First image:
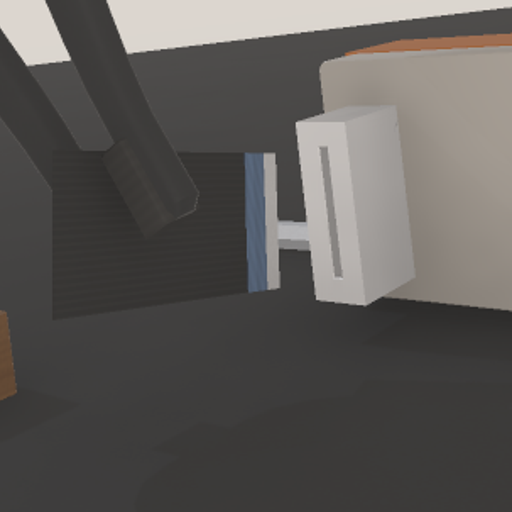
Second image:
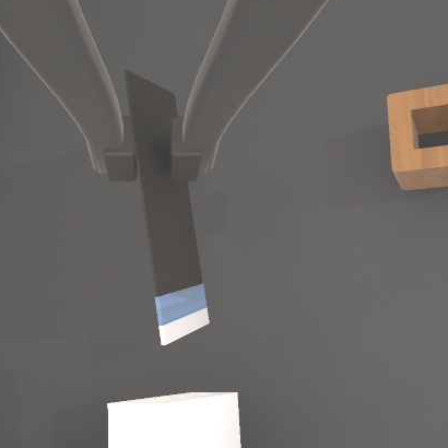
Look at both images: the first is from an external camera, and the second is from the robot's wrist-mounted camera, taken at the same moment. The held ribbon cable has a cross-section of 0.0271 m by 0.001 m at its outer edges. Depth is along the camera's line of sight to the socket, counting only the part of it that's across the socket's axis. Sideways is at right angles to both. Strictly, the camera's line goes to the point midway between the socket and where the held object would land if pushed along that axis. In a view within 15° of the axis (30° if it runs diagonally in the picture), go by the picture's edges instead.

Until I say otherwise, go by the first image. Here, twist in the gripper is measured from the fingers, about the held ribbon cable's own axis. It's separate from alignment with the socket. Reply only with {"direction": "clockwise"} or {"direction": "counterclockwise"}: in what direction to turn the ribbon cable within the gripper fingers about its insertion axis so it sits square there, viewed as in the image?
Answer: {"direction": "counterclockwise"}

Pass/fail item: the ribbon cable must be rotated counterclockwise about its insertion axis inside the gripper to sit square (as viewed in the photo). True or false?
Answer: True

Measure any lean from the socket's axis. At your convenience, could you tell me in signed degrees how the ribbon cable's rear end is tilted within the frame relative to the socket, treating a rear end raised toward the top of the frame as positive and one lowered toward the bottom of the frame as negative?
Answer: +11.1°

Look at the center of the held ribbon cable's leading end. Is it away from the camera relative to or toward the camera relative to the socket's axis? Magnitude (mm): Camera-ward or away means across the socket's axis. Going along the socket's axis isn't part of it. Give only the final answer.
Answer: away, 3 mm

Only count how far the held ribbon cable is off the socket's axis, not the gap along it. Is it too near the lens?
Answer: No

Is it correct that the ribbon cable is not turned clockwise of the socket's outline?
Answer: Yes

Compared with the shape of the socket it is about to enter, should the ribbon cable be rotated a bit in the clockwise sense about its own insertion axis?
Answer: Yes
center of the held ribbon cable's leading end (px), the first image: (275, 220)
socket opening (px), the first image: (330, 212)
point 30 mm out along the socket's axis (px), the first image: (241, 251)
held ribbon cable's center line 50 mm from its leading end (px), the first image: (96, 231)
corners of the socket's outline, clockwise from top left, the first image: (318, 147), (326, 147), (341, 278), (333, 277)
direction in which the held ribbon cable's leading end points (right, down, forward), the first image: [0.61, 0.11, 0.79]
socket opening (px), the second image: (179, 397)
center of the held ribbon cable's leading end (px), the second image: (187, 333)
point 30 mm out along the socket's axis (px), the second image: (174, 267)
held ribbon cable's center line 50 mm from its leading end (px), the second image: (156, 121)
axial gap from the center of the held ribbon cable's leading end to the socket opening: 14 mm
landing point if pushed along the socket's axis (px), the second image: (190, 397)
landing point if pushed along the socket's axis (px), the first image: (315, 203)
